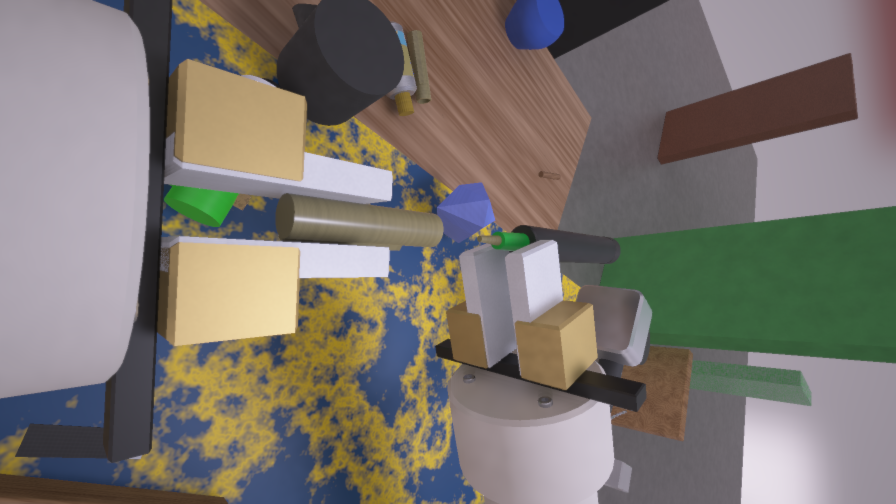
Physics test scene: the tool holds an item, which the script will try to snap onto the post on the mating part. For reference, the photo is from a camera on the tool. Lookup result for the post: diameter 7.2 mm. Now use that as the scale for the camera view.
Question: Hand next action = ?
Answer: Move the item 1.2 mm down in the image and 3.6 mm toward the camera. Then guide it straight on.
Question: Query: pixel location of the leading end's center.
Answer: (432, 230)
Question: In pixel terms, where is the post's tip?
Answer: (479, 238)
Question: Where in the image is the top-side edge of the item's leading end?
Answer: (433, 213)
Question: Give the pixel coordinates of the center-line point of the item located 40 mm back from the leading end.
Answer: (310, 218)
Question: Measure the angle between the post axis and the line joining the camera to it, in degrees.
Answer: 39°
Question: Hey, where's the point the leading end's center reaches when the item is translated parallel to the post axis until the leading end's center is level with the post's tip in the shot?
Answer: (471, 234)
